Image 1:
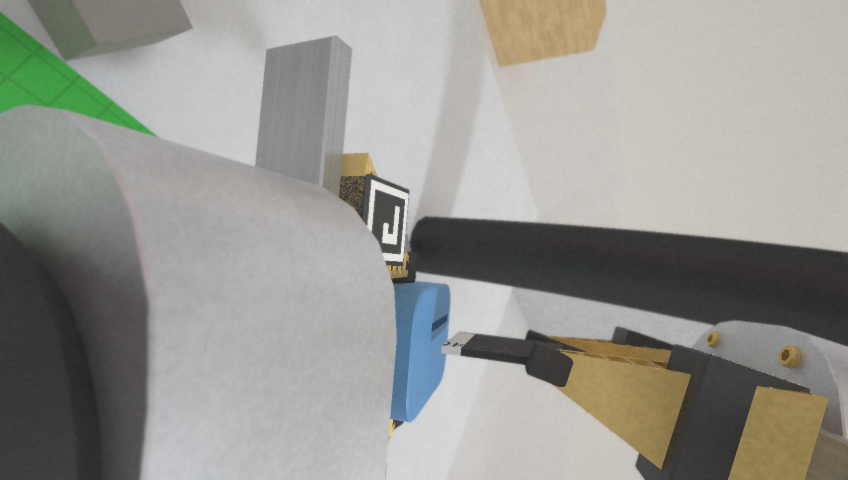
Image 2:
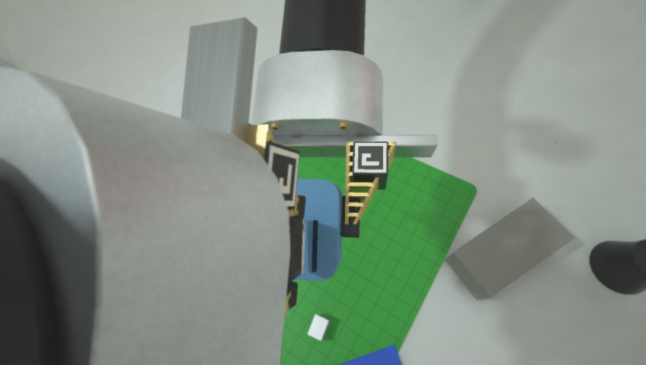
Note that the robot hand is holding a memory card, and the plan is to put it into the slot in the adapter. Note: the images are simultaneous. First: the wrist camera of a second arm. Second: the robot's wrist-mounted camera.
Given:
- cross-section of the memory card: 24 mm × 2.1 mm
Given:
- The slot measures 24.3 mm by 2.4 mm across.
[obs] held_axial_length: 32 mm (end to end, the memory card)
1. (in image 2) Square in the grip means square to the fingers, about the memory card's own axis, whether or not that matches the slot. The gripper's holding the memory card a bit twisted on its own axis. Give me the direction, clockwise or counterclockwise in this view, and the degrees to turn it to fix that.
Clockwise, 4°

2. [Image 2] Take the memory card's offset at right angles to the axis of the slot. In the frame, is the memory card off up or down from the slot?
up

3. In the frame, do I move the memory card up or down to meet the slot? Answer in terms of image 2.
down

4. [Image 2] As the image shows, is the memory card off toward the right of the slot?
No

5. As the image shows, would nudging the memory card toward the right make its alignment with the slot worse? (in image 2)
No

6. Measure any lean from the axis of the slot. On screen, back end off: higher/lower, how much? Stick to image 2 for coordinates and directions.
Higher, 3°

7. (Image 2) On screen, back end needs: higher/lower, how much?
Lower, 3°

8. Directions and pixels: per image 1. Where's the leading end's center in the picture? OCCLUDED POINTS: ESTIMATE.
(450, 341)

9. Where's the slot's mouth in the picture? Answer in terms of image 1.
(440, 322)

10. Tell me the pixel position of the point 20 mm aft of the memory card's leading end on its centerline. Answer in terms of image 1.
(519, 350)

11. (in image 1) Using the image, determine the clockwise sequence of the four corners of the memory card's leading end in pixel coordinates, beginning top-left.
(440, 345), (458, 331), (458, 337), (440, 353)

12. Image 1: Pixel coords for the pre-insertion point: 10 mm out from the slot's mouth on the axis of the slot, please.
(473, 325)

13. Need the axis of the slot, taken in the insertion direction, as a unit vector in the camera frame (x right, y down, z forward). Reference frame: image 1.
[-0.97, -0.07, 0.23]

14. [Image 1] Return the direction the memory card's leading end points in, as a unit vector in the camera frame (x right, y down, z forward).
[-0.96, -0.06, 0.28]

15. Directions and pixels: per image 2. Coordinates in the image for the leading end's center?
(302, 245)

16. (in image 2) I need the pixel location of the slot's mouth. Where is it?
(314, 246)

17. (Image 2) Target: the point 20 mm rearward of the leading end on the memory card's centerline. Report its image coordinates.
(291, 249)

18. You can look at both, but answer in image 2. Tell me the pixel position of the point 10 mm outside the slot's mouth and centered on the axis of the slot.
(310, 249)

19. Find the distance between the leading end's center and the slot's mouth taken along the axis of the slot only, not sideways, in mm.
3.6 mm

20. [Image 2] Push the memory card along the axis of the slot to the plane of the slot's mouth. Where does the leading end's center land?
(304, 244)

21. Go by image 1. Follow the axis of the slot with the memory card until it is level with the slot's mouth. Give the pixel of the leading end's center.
(438, 339)

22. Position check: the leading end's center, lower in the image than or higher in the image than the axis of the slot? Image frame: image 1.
Lower
